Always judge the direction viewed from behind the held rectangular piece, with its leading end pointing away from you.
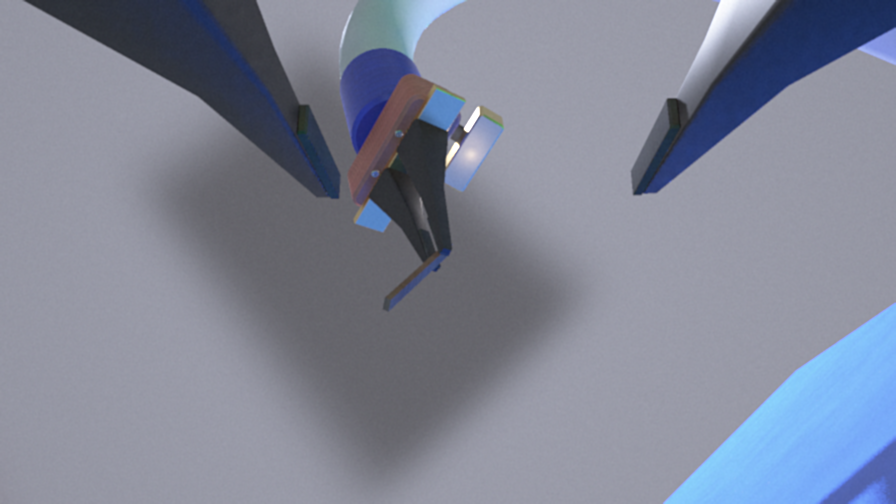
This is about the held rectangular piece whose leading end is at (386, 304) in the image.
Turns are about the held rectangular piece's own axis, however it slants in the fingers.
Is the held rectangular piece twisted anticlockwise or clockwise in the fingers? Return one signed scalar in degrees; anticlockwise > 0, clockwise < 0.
-18

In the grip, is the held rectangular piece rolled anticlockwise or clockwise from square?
Clockwise
